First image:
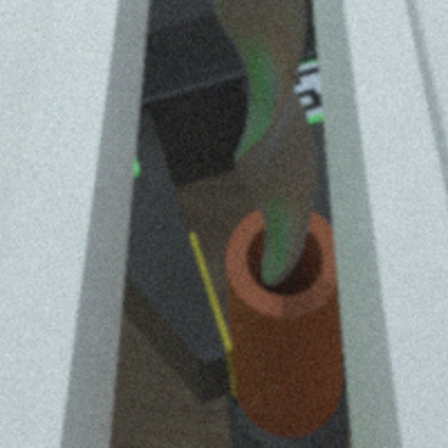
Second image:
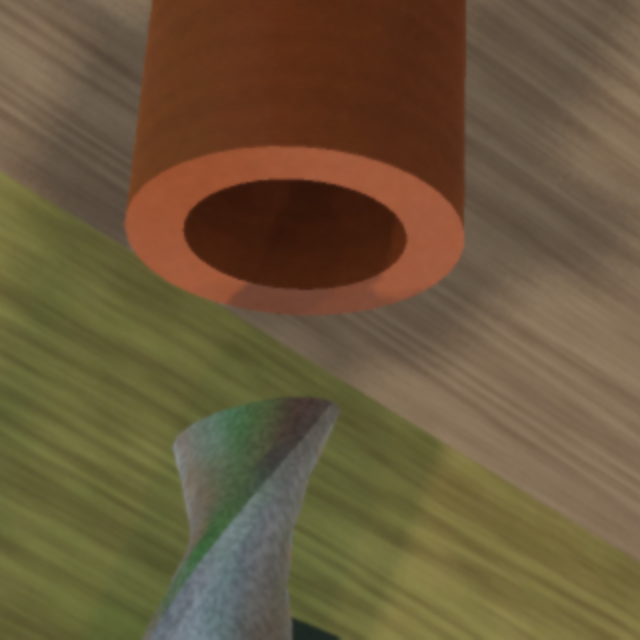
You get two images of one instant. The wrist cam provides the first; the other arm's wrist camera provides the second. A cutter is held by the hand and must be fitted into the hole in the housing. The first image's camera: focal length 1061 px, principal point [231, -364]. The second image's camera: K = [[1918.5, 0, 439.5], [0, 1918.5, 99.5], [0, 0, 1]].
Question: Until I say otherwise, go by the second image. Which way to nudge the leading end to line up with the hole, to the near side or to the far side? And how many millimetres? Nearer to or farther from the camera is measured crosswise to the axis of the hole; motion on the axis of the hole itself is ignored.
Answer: Near side, 4.5 mm

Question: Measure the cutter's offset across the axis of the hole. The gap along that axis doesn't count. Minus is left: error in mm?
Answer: -1.5 mm
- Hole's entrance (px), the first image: [284, 257]
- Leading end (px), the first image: [284, 248]
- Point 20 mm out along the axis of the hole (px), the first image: [282, 172]
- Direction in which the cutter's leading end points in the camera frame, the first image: [0.09, 0.89, 0.44]
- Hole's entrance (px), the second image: [295, 236]
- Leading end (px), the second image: [254, 429]
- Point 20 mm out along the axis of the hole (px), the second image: [272, 597]
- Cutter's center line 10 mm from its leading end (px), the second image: [232, 612]
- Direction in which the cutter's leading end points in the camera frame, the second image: [0.05, -0.82, 0.57]
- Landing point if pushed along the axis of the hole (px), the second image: [265, 274]
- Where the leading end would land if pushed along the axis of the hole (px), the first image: [285, 287]

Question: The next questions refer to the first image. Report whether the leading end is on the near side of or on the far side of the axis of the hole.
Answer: Near side
